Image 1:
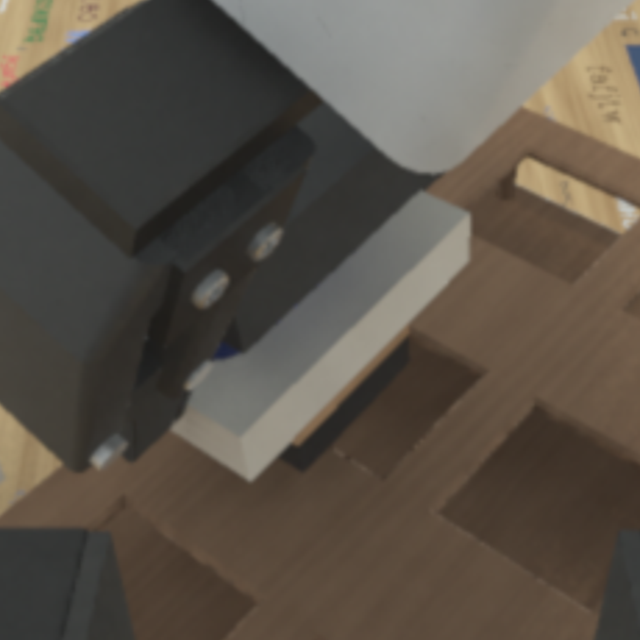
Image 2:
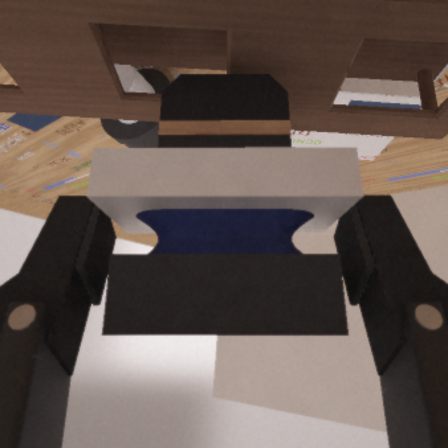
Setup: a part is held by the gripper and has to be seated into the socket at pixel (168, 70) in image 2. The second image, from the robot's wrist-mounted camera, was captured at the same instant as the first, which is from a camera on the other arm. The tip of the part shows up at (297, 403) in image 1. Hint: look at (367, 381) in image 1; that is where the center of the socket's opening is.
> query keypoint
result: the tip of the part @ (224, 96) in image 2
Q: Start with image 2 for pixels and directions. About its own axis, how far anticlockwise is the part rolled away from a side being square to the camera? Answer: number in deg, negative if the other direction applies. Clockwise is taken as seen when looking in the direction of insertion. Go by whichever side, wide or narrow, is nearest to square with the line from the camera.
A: 0

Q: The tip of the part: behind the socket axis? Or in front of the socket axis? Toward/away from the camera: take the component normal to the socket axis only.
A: behind

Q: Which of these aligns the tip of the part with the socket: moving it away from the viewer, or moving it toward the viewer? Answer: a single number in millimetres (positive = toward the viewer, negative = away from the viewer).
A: 1.9

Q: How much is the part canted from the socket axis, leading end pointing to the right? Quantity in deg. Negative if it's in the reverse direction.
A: -4

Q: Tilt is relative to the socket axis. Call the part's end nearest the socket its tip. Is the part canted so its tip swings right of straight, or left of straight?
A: Left

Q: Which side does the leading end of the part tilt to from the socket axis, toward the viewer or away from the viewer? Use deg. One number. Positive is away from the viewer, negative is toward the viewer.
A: -1

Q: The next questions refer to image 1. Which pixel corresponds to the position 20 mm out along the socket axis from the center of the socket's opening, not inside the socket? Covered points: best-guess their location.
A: (368, 308)

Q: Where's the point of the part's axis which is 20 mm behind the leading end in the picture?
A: (284, 331)

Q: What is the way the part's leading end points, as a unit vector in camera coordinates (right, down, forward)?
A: [0.06, 0.62, 0.79]

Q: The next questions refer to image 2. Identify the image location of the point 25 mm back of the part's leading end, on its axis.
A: (224, 179)

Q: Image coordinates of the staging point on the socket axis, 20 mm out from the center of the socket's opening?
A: (158, 132)

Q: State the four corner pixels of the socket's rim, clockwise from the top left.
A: (93, 25), (227, 33), (225, 104), (123, 98)

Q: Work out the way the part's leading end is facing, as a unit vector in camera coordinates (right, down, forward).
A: [0.00, -0.92, 0.38]

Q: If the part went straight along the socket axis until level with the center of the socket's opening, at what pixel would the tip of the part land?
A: (226, 81)

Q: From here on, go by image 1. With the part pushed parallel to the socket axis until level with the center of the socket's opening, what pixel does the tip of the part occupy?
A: (298, 421)

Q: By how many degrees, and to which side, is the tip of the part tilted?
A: 4° to the right

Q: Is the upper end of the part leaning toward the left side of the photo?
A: Yes

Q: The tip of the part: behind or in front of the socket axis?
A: in front

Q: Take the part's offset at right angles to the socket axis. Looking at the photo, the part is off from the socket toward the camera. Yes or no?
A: Yes
